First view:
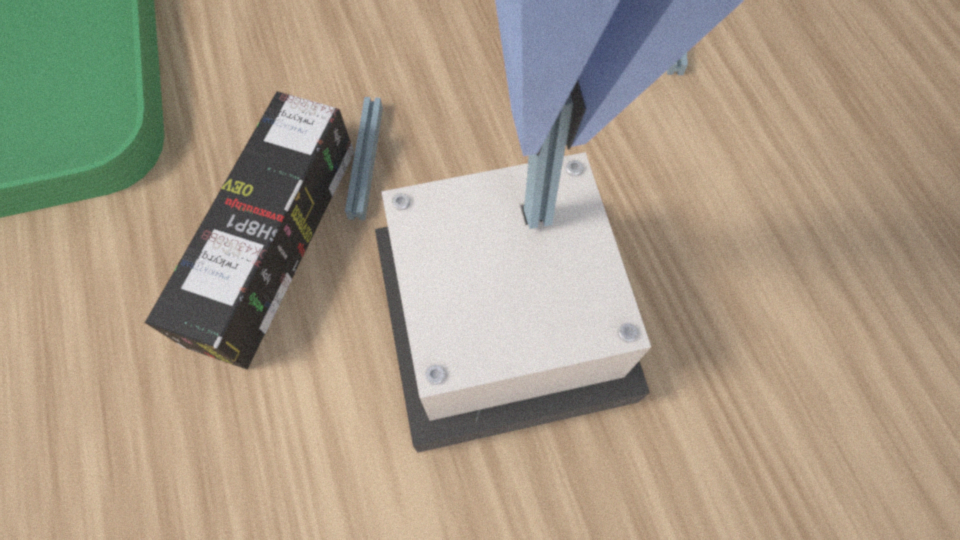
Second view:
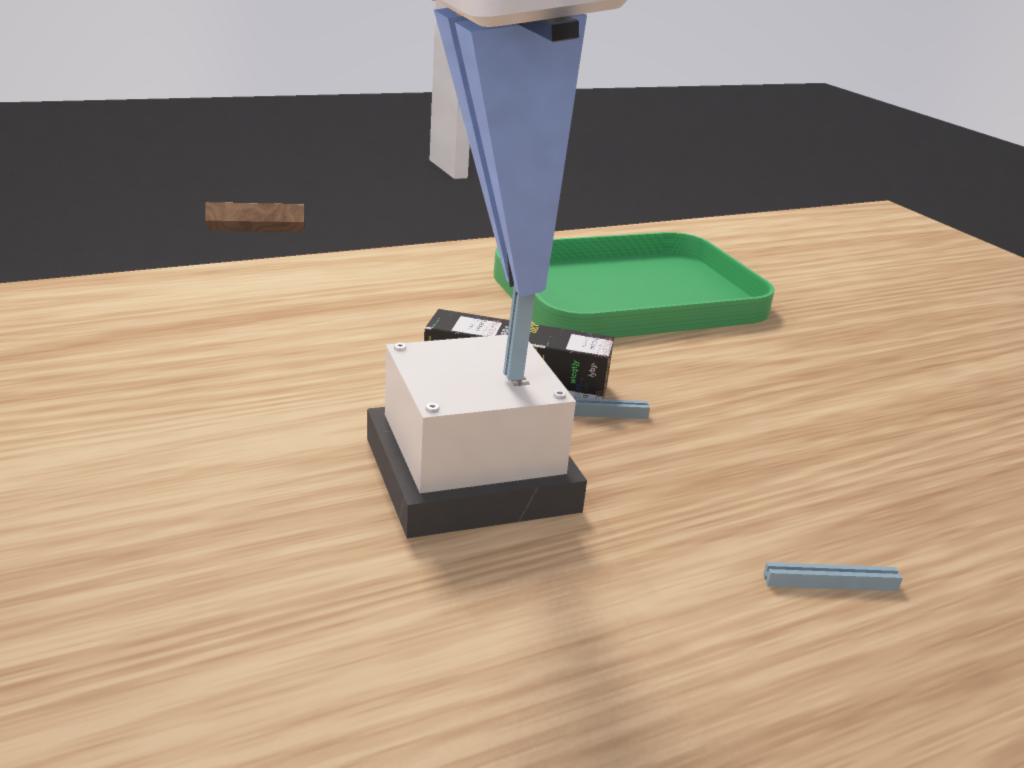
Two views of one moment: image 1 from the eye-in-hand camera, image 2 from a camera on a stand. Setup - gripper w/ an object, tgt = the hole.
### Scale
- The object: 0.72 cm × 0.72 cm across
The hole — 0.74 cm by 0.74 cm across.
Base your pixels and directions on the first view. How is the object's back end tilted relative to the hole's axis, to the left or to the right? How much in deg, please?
1.4 deg left

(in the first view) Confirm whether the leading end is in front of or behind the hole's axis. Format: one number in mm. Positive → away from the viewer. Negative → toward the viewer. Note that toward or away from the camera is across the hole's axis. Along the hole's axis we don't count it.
-3.2

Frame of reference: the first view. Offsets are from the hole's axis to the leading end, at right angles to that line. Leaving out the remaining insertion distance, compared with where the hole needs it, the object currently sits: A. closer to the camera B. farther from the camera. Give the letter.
A

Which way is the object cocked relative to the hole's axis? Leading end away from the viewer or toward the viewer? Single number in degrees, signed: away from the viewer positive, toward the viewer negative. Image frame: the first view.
-2.1

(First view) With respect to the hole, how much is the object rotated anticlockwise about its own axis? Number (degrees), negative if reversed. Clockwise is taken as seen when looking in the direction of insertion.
0.4

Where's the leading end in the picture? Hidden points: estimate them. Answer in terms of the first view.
(537, 217)

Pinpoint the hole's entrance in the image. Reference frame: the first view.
(534, 212)

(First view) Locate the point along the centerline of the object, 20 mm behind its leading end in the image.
(542, 182)

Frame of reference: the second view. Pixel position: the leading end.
(513, 376)

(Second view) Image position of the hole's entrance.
(519, 381)

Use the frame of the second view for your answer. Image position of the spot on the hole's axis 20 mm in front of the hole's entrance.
(523, 341)

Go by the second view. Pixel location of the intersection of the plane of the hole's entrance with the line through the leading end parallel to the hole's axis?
(512, 381)

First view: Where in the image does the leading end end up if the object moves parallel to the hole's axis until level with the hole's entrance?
(537, 221)

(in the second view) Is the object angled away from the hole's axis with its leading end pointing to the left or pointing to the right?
left
